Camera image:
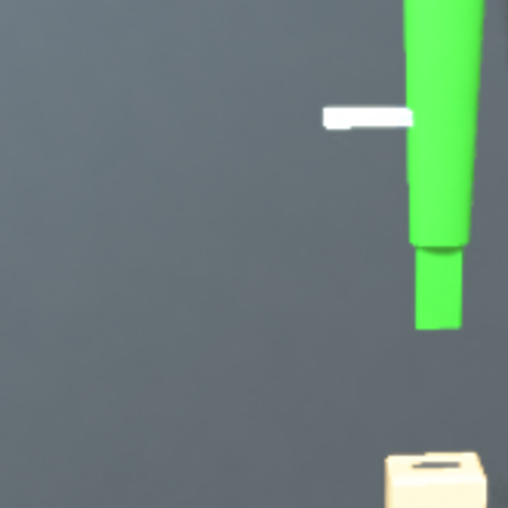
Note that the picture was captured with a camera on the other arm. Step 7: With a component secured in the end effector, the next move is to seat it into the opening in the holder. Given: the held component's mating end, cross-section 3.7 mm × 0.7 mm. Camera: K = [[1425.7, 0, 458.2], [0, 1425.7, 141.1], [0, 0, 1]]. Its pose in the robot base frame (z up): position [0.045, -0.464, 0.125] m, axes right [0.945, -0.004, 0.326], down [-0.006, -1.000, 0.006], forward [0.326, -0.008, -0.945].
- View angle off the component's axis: 68 degrees
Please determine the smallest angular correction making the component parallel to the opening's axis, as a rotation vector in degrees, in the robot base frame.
[0, 0, 0]
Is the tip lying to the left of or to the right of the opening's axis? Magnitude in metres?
Left, 0.0001 m
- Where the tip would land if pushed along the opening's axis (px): (434, 458)
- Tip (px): (438, 327)
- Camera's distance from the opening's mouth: 12.1 cm
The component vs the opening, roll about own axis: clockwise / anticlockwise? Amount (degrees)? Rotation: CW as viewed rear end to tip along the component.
Unclear from this view: probably between 27 degrees clockwise and 4 degrees anticlockwise. I'd look again from closer, or from another side.
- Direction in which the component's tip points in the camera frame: [-0.02, 0.97, 0.24]
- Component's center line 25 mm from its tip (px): (444, 23)
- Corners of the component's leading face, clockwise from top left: (414, 325), (460, 324), (461, 328), (415, 329)
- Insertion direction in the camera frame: [-0.03, 0.97, 0.25]
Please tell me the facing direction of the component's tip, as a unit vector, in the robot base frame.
[0.05, -0.97, -0.23]
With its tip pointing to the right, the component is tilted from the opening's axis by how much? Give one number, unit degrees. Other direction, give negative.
0
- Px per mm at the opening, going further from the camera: 5.7
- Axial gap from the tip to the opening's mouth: 0.0118 m
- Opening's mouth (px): (436, 465)
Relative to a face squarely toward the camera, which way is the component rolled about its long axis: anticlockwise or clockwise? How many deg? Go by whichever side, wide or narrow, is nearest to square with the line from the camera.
Unclear from this view: somewhere between 11 degrees clockwise and 21 degrees anticlockwise. I'd look again from closer, or from another side.
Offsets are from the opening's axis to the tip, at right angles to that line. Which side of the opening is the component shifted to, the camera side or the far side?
The far side, 1.2 mm.
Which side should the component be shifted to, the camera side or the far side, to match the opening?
The camera side, 1.2 mm.
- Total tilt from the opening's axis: 0 degrees
